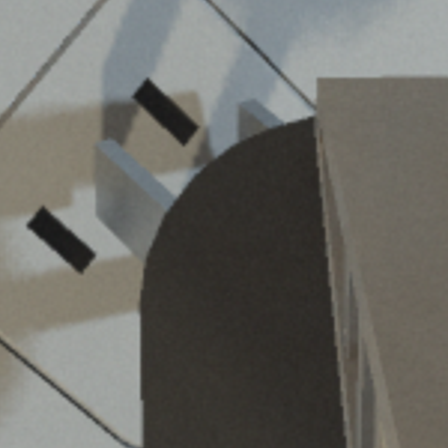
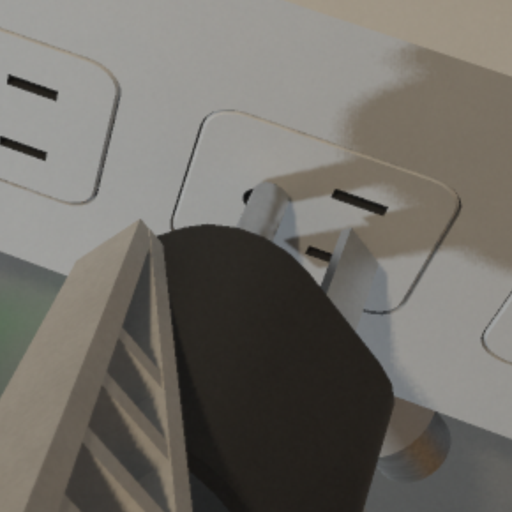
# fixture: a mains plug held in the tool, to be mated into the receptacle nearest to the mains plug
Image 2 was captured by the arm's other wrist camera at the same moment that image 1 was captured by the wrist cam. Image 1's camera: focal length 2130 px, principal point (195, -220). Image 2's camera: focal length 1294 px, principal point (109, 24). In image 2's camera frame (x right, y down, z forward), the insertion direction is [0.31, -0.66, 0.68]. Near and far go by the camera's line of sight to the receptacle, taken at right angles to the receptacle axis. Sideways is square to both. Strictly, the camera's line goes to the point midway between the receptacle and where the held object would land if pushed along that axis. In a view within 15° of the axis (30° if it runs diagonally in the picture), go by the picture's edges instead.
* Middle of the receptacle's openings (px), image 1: (154, 212)
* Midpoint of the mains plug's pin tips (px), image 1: (174, 212)
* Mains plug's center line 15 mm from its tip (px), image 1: (274, 304)
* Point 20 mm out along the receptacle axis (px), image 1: (289, 303)
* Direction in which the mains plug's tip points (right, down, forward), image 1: [-0.50, -0.28, 0.82]
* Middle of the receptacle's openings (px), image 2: (306, 217)
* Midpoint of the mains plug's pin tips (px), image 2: (298, 227)
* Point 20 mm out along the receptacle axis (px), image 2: (271, 348)
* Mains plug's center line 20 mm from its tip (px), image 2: (249, 343)
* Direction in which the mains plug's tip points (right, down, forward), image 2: [0.39, -0.56, 0.73]
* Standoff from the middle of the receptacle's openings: 0.1 cm
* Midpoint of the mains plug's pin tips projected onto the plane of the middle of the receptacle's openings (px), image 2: (300, 220)
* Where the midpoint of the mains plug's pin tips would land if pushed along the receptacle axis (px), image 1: (166, 207)
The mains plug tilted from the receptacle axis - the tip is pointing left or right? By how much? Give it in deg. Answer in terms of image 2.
5.3° right
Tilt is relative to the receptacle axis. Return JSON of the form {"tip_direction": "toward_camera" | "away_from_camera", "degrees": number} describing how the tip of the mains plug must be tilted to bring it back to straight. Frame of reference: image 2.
{"tip_direction": "toward_camera", "degrees": 5.8}
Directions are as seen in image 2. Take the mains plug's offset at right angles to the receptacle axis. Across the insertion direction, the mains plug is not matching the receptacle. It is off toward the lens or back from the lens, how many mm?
Back from the lens, 1 mm.
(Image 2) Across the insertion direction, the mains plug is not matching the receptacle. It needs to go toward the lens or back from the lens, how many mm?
Toward the lens, 1 mm.
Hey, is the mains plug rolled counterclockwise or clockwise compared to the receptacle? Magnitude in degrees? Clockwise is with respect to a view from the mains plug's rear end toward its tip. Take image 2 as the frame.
38.7° clockwise
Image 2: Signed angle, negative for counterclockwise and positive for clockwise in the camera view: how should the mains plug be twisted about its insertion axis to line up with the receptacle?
-38.7°
